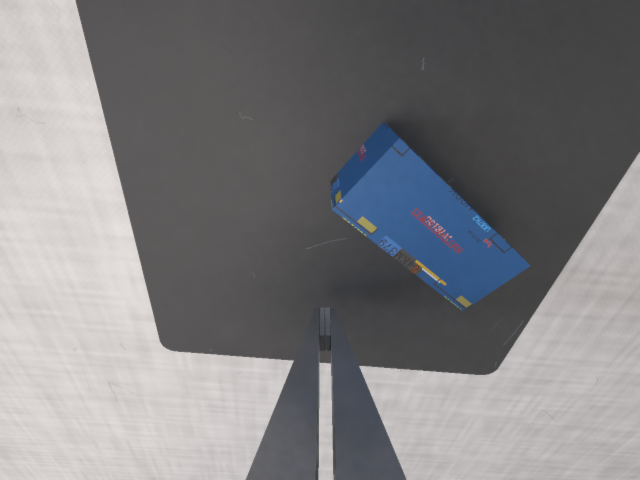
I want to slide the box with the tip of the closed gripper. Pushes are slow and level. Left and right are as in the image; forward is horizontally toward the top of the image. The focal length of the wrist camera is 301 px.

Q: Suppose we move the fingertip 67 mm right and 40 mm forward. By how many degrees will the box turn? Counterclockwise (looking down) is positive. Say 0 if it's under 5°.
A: 44

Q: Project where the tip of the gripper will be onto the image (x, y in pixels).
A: (497, 243)

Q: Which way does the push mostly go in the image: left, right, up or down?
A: right

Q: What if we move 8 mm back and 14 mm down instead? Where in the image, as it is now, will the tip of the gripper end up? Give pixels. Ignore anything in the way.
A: (324, 306)

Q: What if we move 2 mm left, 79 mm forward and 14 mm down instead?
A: (320, 130)

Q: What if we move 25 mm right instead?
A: (378, 315)

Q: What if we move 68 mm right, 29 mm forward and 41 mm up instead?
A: (557, 346)
